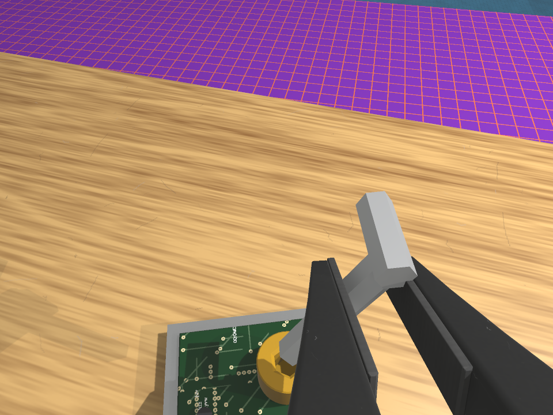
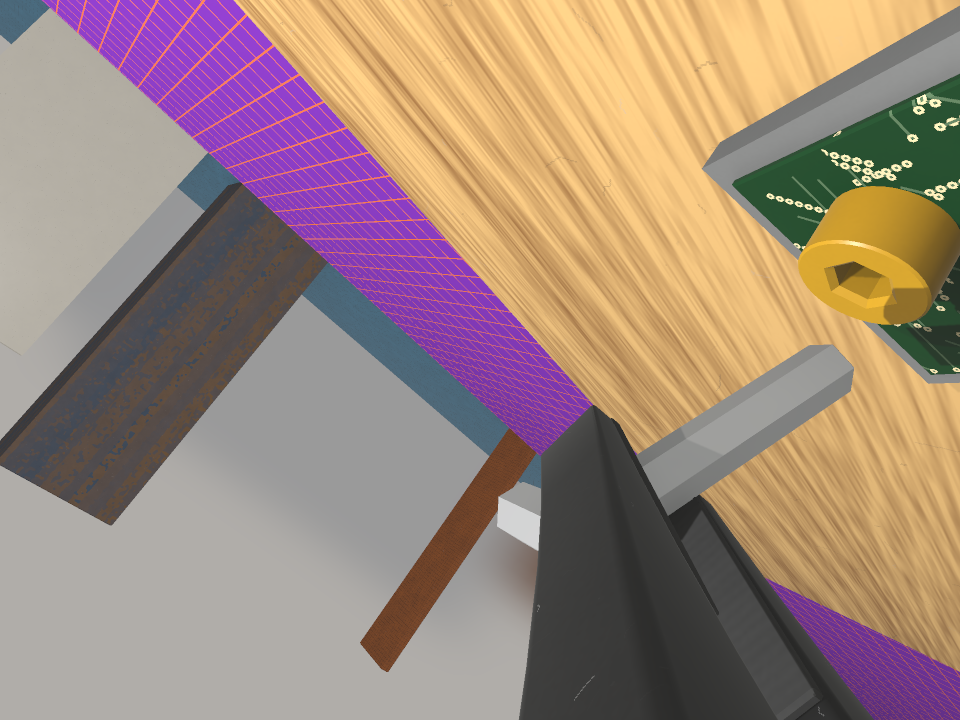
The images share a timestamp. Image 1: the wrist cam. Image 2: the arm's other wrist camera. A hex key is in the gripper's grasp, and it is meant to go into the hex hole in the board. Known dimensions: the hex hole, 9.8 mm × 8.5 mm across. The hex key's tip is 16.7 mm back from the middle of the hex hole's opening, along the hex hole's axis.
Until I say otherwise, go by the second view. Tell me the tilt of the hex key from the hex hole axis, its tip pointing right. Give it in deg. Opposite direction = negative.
20

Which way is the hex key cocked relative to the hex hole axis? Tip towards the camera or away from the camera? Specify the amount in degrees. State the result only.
Away, 16°

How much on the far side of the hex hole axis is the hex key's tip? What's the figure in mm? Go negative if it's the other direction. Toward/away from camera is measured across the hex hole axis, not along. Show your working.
The second view: tip at (831,366), hex hole at (859,285)
The first view: tip at (290,351), hex hole at (287,360)
Let g be the gap along the axis, d the offset away from the second view's camera, and s the offset to the right in the second view
s ≈ 2.4 mm
In the second view it looks 12.3 mm out along the axis: 0.84 g + 0.54 d - 0.01 s = 12.3
In the first view it looks 0.7 mm across the axis (right is positive): -0.72 d - 0.69 s = 0.7
Solving: g = 16.8 mm, d = -3.3 mm
Answer: -3.3

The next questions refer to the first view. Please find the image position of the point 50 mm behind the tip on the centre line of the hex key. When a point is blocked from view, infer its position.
(394,257)

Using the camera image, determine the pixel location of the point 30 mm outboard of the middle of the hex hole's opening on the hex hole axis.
(289,317)

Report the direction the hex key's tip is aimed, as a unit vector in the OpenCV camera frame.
[-0.42, 0.63, 0.65]

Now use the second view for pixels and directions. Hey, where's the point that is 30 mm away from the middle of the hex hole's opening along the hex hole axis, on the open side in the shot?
(771,436)

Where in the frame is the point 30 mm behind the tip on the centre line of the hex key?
(682,464)

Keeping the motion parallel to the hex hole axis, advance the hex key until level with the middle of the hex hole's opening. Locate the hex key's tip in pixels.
(881,281)

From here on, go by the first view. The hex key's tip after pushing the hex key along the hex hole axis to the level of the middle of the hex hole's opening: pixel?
(289,372)

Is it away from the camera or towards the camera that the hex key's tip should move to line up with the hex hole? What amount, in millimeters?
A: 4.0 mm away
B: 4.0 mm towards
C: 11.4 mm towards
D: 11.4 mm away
A
